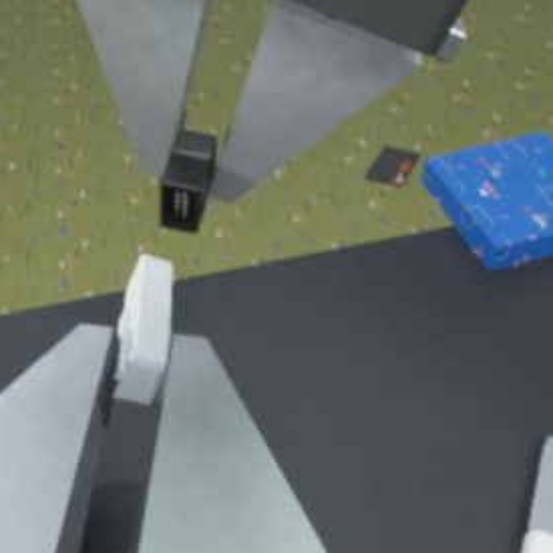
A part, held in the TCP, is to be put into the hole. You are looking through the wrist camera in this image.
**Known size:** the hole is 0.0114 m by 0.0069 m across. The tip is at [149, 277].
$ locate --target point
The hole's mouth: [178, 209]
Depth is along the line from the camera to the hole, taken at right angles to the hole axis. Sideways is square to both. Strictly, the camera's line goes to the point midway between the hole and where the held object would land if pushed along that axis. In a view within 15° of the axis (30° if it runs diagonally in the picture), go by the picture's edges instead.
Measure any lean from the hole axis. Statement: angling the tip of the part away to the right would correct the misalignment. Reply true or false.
true
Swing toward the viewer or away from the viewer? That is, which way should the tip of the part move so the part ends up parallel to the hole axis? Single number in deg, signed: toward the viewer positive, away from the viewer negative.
7
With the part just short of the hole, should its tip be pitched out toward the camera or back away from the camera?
Out toward the camera
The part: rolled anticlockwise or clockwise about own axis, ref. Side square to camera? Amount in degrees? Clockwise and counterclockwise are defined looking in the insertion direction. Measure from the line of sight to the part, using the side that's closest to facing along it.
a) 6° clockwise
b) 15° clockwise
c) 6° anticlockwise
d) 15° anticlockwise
b
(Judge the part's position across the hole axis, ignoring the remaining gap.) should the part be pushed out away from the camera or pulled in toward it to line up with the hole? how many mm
pushed out away from the camera, 4.9 mm
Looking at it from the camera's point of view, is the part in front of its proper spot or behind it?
front
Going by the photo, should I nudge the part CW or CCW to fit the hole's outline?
Nudge it 18° CCW.
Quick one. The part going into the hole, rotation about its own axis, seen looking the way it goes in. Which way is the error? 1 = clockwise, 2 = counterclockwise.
1
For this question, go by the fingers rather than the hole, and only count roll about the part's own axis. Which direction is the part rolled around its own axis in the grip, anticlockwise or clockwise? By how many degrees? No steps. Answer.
Clockwise, 19°
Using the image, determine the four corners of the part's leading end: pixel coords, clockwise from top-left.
[142, 253], [173, 262], [155, 299], [126, 291]
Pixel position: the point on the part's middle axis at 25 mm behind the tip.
[142, 370]
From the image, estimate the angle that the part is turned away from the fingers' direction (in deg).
7°
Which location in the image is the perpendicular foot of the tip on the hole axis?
[148, 293]
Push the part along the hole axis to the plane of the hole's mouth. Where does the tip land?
[180, 192]
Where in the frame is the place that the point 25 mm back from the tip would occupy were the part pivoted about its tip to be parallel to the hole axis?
[114, 372]
